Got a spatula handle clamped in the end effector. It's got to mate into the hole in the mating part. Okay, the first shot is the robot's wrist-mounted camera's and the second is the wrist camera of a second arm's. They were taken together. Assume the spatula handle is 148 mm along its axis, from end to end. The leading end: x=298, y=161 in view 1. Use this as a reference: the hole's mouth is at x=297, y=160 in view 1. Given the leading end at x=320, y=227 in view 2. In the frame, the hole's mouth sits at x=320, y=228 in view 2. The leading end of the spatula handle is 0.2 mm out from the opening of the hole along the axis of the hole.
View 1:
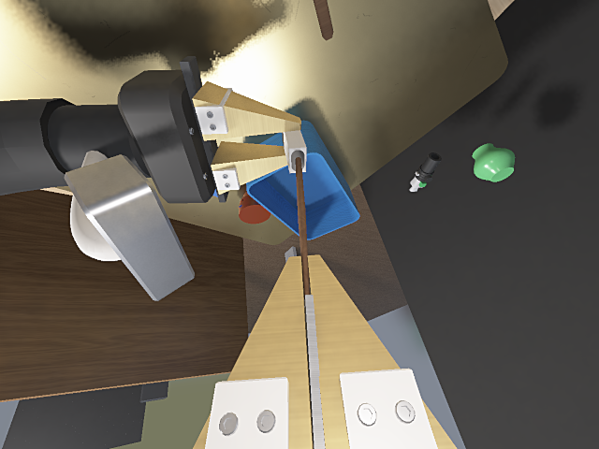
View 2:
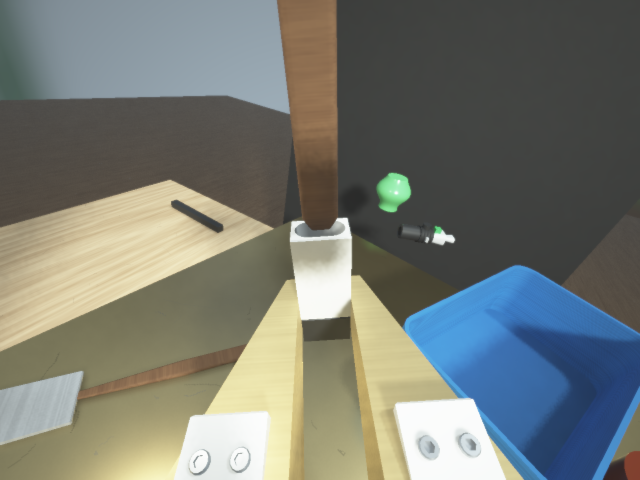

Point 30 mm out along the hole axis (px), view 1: x=305, y=187
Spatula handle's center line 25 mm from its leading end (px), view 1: x=299, y=183
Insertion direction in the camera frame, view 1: [-0.15, -0.68, 0.72]
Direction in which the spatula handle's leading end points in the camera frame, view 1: [-0.04, -0.69, 0.72]
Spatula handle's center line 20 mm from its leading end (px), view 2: x=317, y=168
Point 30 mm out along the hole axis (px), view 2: x=313, y=127
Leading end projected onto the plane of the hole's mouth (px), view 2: x=320, y=228
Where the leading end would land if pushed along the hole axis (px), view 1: x=298, y=161
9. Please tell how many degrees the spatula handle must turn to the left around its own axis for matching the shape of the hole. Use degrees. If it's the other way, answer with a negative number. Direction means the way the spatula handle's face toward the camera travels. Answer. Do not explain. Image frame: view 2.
0
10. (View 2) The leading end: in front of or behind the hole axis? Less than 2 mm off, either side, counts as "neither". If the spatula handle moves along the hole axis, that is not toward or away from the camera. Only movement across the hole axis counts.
neither
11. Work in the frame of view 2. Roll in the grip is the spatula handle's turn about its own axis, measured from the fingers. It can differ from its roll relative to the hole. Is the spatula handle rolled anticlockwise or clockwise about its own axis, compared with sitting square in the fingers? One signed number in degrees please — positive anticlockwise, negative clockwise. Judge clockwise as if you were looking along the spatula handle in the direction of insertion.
-3
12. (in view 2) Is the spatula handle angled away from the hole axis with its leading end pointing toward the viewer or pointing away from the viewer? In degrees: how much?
7° away
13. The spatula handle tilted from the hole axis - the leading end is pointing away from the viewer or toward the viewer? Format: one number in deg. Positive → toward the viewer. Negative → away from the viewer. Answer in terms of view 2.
-7
